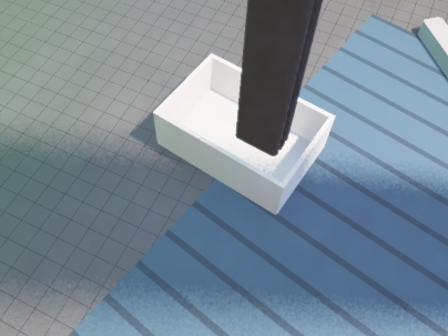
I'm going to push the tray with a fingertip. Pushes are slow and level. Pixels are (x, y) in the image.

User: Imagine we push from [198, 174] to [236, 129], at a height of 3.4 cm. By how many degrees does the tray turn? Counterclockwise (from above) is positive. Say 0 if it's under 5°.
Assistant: 0
